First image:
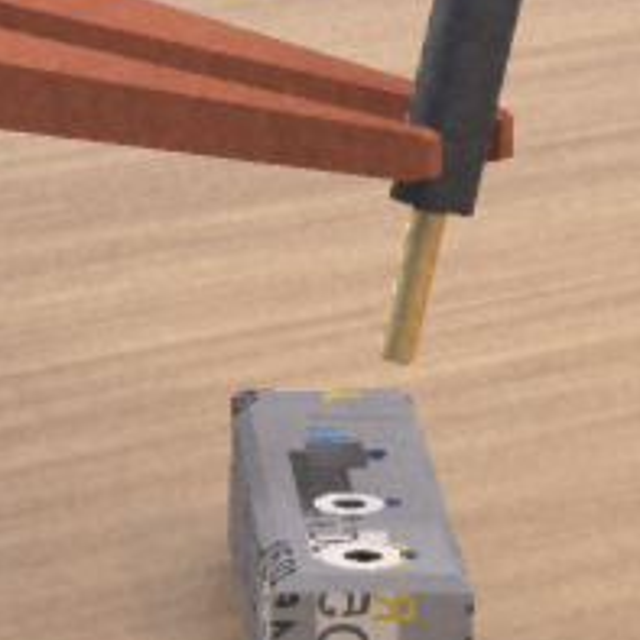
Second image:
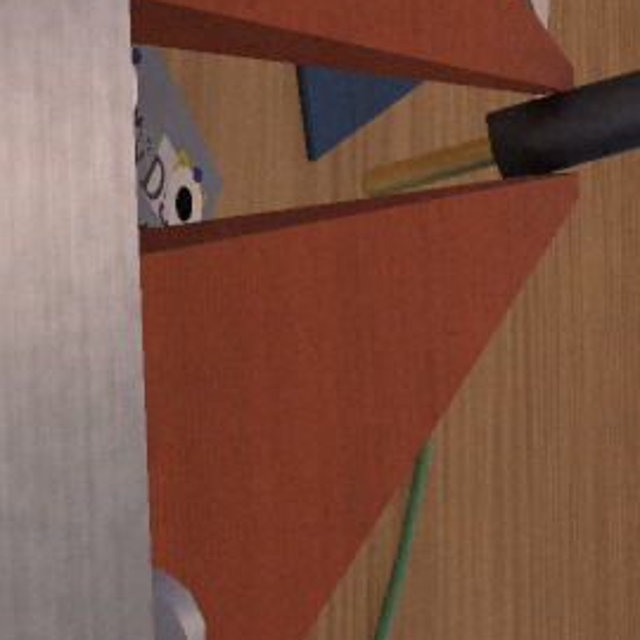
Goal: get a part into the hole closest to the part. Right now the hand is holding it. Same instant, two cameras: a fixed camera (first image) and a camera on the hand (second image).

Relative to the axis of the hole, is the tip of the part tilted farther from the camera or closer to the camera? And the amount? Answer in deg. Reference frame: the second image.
3° closer
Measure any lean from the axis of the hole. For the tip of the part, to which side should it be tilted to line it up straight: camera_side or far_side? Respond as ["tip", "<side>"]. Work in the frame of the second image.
["tip", "far_side"]
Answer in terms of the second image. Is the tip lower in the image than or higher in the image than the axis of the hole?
higher
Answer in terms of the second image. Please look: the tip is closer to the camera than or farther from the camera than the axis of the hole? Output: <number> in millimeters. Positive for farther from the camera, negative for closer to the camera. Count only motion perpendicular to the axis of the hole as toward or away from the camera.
3
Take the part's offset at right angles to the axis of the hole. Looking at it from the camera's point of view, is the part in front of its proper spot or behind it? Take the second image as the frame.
behind
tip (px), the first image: (395, 362)
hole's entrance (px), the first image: (363, 556)
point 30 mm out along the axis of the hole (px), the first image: (369, 301)
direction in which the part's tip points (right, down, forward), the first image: [-0.21, 0.96, 0.19]
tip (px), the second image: (365, 186)
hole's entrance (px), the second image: (183, 204)
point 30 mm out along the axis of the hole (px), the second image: (408, 194)
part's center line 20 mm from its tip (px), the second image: (513, 144)
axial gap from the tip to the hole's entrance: 23 mm
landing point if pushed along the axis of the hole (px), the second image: (194, 193)
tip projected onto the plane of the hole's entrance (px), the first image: (390, 559)
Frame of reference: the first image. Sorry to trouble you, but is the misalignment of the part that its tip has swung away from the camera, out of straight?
No
